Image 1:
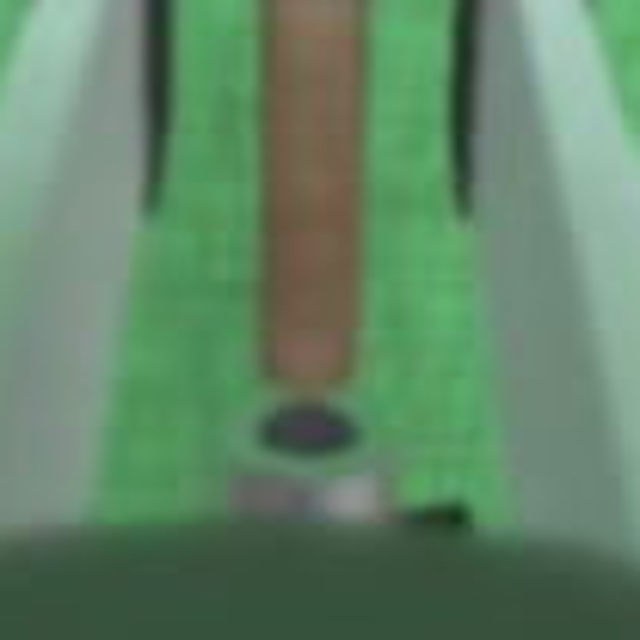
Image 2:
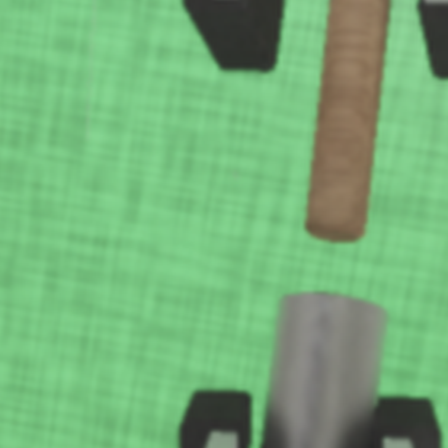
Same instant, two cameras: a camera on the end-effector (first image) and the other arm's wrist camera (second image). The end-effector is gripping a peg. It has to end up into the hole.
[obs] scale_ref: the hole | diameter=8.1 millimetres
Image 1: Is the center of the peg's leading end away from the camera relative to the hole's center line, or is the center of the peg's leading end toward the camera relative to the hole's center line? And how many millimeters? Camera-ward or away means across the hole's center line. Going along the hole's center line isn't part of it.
Toward, 4 mm
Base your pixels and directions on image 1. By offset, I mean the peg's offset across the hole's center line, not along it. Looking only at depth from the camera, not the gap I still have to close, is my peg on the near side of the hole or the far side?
It's on the near side.
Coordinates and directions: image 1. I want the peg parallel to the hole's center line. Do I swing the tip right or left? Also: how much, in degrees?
Left, 1°
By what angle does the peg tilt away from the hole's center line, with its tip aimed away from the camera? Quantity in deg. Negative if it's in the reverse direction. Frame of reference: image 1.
2
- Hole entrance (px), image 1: (308, 428)
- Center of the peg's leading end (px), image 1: (308, 374)
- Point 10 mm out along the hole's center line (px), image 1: (311, 317)
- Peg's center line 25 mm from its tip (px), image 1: (313, 74)
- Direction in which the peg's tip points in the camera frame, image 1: [-0.02, 0.88, 0.48]
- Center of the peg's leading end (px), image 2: (334, 236)
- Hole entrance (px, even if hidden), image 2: (333, 304)
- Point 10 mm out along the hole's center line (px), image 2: (343, 225)
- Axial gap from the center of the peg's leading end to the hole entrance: 7 mm
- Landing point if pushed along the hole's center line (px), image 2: (326, 296)
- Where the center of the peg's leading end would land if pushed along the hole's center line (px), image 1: (306, 457)
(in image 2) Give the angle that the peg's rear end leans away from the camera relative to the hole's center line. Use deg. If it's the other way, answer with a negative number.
-1
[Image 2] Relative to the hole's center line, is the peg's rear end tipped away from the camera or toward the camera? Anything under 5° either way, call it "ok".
ok
